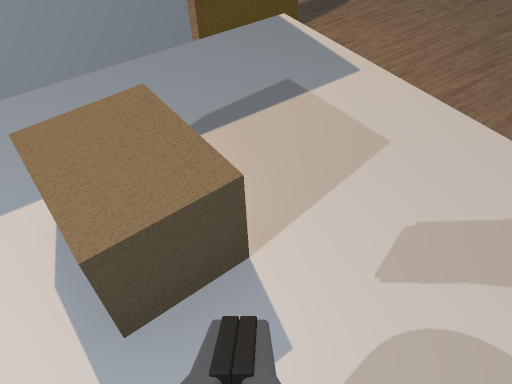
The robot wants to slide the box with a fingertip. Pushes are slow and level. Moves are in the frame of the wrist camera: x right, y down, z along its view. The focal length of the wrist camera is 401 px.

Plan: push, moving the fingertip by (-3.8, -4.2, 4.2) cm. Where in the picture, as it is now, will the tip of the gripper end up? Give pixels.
(156, 213)

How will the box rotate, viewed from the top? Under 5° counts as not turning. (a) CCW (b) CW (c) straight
c

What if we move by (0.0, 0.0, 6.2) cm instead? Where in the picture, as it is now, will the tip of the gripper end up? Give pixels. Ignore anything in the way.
(245, 296)

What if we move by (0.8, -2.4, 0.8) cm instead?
(263, 267)

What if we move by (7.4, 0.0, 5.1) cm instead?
(406, 302)

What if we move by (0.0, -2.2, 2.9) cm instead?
(243, 263)

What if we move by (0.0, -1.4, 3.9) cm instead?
(243, 278)

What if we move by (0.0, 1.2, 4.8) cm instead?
(244, 331)

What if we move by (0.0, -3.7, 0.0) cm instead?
(240, 232)
